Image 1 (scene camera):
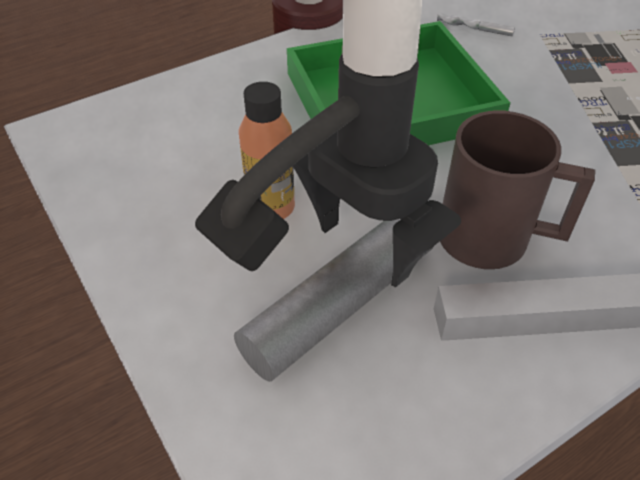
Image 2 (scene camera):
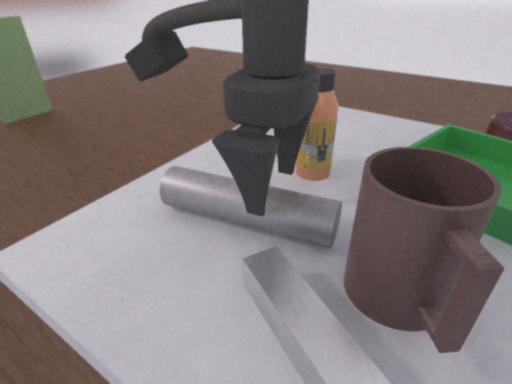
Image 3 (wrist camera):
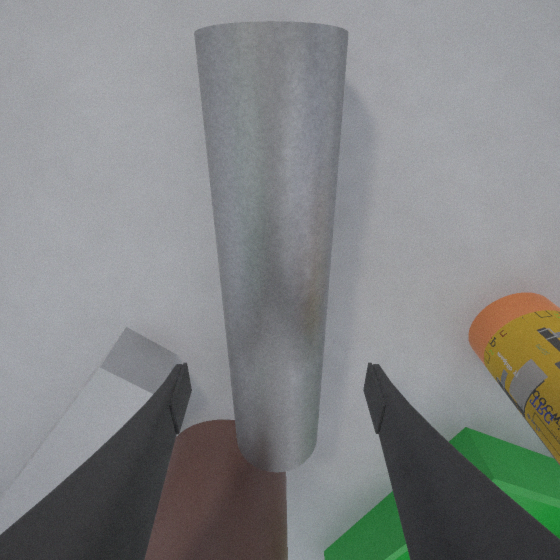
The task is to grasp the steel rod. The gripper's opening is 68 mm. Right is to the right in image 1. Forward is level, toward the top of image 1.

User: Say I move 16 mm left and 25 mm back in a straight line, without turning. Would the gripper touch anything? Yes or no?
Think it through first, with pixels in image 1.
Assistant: Path of the gripper's tip: [363, 253] to [343, 279]
Height above the table: 40 mm to 40 mm
Nothing is in the way.
Answer: No
